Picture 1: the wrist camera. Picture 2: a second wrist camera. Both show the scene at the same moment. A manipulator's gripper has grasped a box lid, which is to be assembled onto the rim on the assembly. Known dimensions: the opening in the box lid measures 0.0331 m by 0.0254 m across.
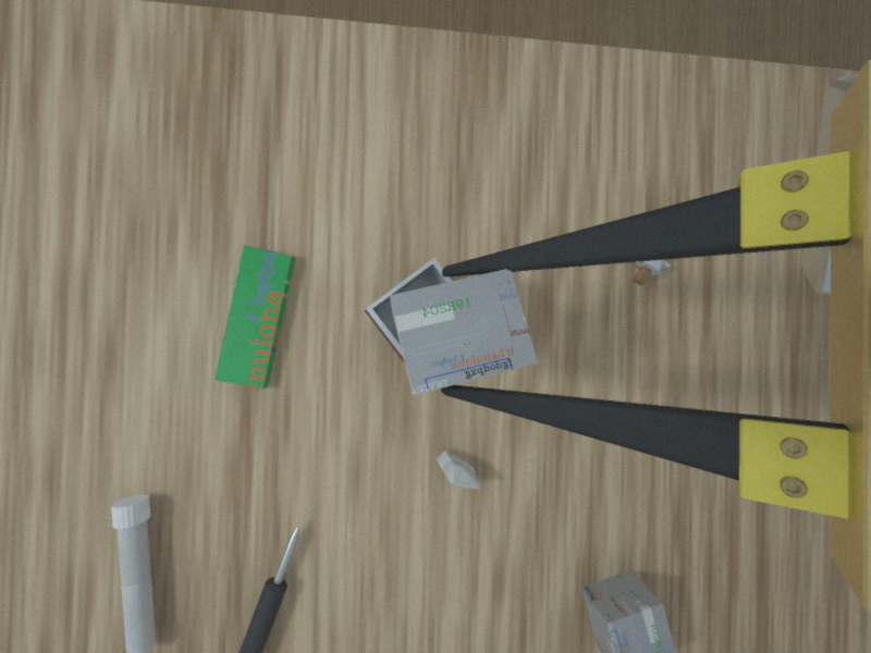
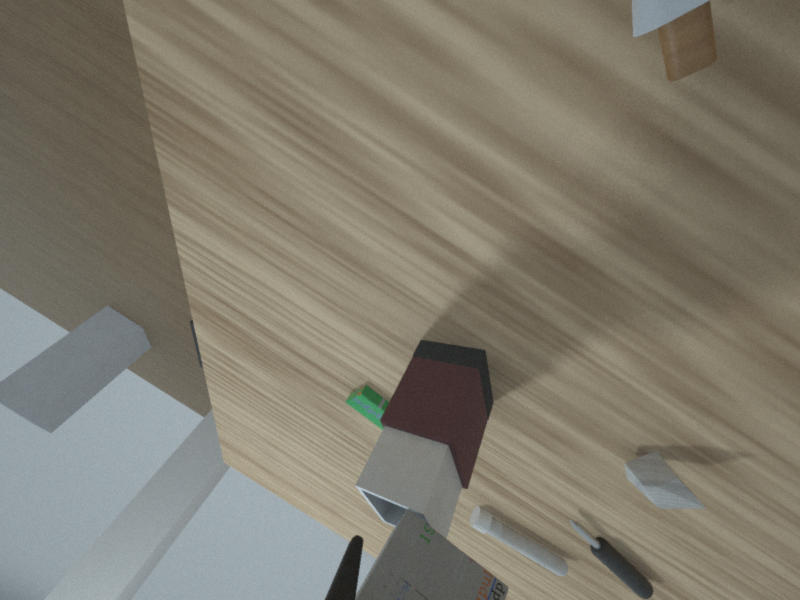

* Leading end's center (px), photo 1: (452, 340)
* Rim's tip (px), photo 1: (420, 308)
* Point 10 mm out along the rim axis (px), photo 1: (421, 307)
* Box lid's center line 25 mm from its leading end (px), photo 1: (463, 330)
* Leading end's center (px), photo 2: (440, 555)
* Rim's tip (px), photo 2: (400, 518)
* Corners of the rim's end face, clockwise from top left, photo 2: (355, 485), (423, 514), (443, 549), (383, 521)
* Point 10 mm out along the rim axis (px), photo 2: (387, 551)
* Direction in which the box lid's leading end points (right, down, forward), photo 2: [0.54, -0.58, 0.61]
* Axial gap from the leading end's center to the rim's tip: 5.1 mm
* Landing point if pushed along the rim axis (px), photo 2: (445, 536)
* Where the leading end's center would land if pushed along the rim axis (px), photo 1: (450, 340)

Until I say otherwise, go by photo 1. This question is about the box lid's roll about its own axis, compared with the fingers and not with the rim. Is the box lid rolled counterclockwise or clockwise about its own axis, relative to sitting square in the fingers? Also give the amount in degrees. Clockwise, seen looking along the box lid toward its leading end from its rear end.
Counterclockwise, 14 degrees

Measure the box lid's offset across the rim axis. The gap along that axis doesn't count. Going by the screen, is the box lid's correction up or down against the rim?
The correction is up on the screen.

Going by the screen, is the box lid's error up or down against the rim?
The error is down on the screen.

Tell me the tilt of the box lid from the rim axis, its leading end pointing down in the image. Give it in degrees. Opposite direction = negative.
9

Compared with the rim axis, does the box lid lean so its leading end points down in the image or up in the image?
Down

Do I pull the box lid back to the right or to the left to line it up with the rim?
left

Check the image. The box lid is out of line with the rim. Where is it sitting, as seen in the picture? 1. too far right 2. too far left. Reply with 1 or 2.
1

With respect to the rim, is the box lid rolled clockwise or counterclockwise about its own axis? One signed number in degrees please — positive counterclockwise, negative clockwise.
-24

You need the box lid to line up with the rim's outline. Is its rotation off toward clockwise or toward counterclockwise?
It's off toward clockwise.
